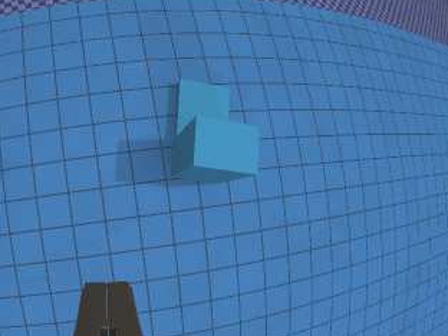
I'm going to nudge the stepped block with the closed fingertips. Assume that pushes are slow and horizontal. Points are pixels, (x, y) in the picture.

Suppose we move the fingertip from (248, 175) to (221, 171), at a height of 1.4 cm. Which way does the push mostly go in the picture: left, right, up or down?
left

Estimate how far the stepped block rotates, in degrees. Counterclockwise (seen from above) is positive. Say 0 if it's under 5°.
-14
